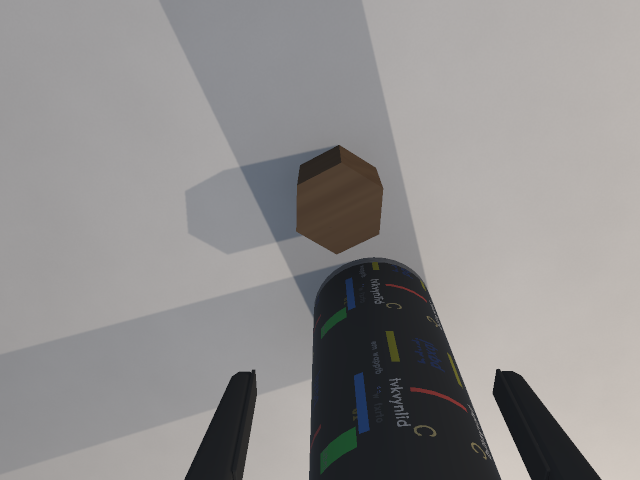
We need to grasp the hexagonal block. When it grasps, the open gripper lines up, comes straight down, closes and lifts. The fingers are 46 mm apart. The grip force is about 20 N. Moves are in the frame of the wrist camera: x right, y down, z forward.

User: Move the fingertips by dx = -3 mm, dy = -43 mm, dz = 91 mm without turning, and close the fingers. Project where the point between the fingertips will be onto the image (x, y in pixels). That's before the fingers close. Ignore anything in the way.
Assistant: (340, 197)

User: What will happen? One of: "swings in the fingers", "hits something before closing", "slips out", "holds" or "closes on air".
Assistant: holds

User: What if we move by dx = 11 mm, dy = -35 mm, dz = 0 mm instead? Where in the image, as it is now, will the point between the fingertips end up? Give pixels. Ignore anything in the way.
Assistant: (430, 199)

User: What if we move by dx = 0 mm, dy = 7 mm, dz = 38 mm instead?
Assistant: (359, 367)

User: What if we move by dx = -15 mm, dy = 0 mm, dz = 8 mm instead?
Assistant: (300, 370)

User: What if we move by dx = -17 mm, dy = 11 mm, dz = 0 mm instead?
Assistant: (285, 437)

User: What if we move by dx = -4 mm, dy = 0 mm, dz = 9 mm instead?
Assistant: (350, 369)
